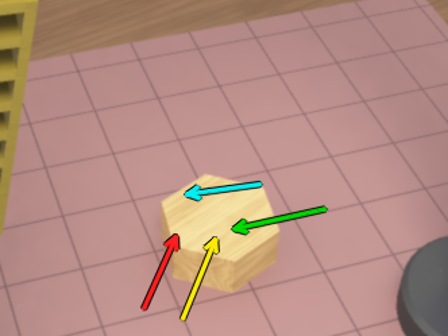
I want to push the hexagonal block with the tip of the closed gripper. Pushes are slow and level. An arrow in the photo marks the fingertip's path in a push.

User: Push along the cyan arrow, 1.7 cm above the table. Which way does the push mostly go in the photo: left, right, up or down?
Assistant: left

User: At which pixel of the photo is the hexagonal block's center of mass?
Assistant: (218, 232)

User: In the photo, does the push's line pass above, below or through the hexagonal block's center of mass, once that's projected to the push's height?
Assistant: Above it

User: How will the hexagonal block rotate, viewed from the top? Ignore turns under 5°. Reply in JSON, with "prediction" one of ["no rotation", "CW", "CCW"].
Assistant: {"prediction": "CCW"}
